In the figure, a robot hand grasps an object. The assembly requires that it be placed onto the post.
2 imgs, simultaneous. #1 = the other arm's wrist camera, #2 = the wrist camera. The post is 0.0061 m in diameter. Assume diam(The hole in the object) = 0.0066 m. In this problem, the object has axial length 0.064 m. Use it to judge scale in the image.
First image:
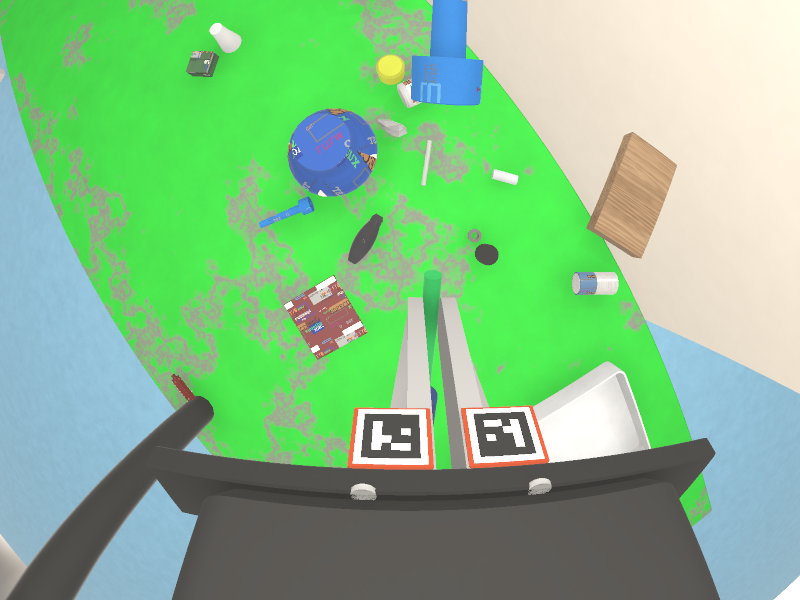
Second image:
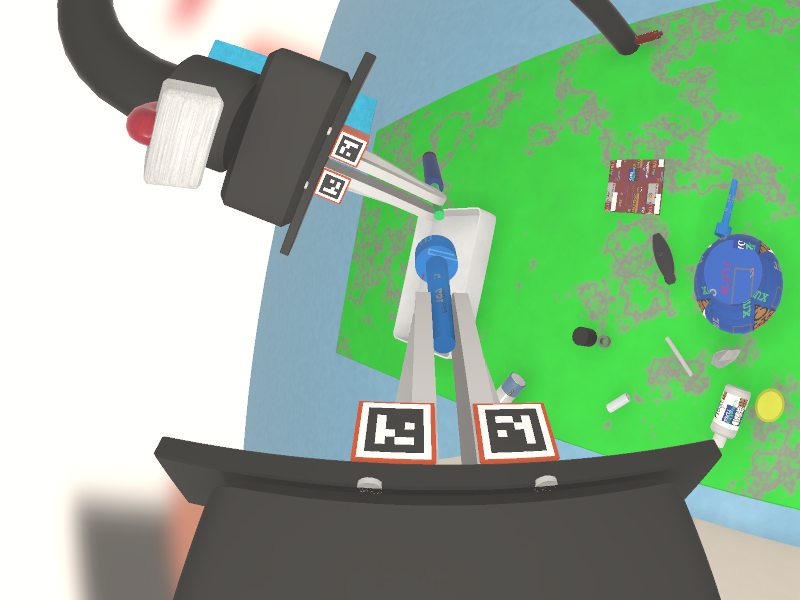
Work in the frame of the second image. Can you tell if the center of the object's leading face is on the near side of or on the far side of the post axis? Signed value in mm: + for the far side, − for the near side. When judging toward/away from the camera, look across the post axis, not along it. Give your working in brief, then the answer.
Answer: The second image: leading end at [435, 253], post at [439, 215]
The first image: leading end at [445, 100], post at [433, 274]
Let g be the gap along the axis, d the offset away from the second image's camera, and s the offset to the right in the second image
s ≈ -4.4 mm
In the second image it looks 16.1 mm out along the axis: 0.35 g + 0.94 d + 0.03 s = 16.1
In the first image it looks 45.2 mm out along the axis: 0.85 g + 0.35 d + 0.39 s = 45.2
Solving: g = 56.8 mm, d = -3.9 mm
=> -3.9
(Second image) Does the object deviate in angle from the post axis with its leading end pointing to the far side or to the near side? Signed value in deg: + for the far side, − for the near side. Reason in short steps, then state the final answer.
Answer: Leading end at [435, 253]
50 mm back along its center line: [441, 318]
If it were straight, that would be at [442, 319]
The difference has a component of 0.7 px to the near side
At about 2.47 px/mm, that's 0.7 / 2.47 = 0.3 mm
Its rear end leans asin(0.3 / 50) = 0° that way
=> 0
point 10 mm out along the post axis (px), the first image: [435, 247]
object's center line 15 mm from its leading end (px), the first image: [448, 44]
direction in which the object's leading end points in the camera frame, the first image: [-0.02, 0.81, 0.58]
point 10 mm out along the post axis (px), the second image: [440, 221]
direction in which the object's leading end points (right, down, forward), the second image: [0.04, -0.53, 0.85]
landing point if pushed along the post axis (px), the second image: [430, 210]
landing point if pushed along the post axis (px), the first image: [432, 284]
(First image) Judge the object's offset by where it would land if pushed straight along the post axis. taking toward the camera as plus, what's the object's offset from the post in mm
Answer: +5.9 mm
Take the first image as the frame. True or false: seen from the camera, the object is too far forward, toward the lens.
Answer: True
